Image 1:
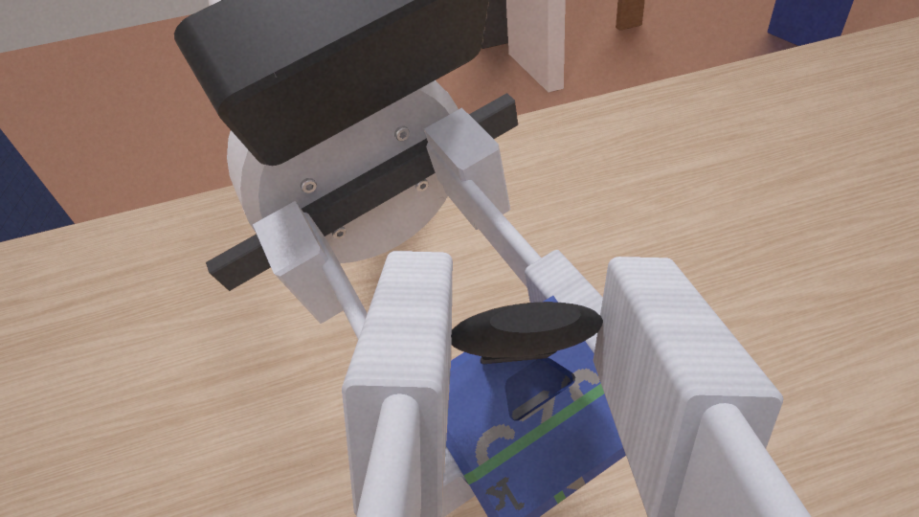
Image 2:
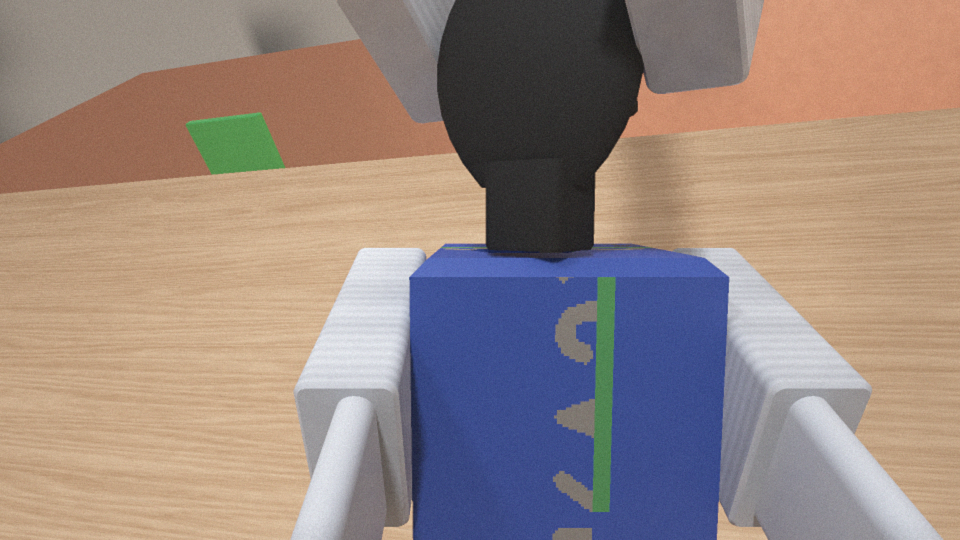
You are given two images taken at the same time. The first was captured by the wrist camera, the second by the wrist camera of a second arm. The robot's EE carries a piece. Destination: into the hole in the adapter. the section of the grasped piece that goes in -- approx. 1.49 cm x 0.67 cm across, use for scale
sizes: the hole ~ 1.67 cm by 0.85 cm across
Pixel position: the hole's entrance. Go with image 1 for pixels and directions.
(535, 384)
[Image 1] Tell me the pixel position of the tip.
(512, 346)
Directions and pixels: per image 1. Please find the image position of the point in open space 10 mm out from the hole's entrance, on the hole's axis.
(542, 382)
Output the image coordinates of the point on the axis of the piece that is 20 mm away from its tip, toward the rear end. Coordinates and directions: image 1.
(522, 333)
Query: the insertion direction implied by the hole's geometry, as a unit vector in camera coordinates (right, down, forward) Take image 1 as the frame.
[0.01, 0.28, 0.96]
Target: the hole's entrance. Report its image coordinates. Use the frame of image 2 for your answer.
(526, 251)
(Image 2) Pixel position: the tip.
(530, 249)
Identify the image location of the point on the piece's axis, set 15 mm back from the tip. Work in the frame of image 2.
(531, 129)
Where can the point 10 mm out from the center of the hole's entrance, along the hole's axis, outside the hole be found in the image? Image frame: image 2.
(527, 181)
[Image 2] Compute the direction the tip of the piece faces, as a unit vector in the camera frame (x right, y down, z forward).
[0.00, 0.99, 0.10]
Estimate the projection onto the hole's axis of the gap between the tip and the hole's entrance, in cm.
0.08
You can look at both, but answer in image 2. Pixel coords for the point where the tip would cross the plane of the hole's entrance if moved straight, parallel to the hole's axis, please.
(530, 256)
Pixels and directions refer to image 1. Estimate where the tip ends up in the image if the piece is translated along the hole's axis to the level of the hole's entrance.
(512, 346)
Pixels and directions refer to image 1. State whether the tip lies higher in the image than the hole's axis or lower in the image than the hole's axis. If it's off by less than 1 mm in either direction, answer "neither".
higher
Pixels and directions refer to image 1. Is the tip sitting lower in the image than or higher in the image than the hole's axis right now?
higher
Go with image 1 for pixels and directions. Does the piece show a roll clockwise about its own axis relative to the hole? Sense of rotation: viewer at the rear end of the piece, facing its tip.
yes
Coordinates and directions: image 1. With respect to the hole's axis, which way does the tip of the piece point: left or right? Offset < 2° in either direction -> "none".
none
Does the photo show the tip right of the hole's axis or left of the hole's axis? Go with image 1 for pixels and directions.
left
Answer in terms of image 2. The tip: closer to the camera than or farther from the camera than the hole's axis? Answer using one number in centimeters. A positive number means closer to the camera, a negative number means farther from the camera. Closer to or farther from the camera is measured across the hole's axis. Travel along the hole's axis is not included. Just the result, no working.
0.95
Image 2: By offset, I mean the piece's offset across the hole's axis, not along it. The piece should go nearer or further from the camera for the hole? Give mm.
Further, 9.5 mm.
